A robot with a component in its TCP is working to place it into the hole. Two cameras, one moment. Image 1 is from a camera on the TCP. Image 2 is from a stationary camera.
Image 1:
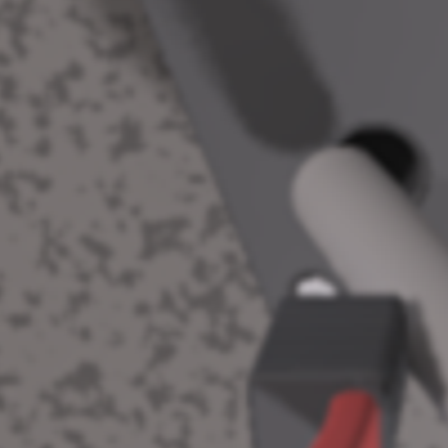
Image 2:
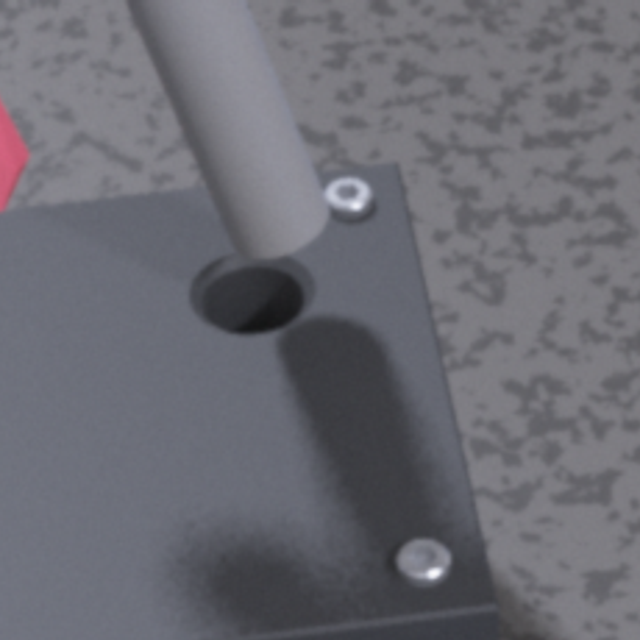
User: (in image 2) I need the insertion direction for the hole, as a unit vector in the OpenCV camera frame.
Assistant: [0.06, 0.64, 0.77]
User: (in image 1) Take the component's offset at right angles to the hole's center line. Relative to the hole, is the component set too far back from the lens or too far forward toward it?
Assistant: Too far forward toward the lens, 0.9 mm.
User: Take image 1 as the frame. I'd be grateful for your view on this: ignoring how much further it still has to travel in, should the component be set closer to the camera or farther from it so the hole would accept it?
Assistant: farther
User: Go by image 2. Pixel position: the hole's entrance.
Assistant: (252, 292)
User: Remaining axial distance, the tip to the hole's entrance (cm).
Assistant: 0.91 cm
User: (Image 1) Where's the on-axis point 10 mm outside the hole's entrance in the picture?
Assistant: (374, 206)
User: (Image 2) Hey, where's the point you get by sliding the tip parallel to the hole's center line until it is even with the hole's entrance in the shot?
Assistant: (286, 303)
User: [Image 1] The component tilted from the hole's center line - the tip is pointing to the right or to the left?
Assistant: left
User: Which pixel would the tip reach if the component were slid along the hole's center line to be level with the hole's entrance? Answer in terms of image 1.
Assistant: (341, 163)
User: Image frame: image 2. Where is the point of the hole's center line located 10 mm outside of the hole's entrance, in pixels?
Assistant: (244, 205)
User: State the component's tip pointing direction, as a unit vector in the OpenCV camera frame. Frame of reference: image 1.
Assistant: [-0.36, -0.35, 0.86]
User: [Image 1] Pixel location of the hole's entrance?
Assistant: (375, 174)
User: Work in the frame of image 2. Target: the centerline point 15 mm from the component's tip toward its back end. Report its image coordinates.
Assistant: (222, 87)
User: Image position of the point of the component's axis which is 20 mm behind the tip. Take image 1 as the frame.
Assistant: (396, 263)
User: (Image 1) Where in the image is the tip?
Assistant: (338, 192)
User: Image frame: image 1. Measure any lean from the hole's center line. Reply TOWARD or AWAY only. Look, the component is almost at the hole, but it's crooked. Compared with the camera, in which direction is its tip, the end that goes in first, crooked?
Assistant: AWAY
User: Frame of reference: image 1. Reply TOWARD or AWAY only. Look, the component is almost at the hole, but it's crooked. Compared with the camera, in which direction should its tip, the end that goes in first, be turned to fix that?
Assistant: TOWARD
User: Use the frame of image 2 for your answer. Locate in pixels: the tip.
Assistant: (280, 224)
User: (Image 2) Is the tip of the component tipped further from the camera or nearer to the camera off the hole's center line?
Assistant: nearer
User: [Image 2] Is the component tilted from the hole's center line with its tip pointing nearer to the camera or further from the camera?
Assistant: nearer
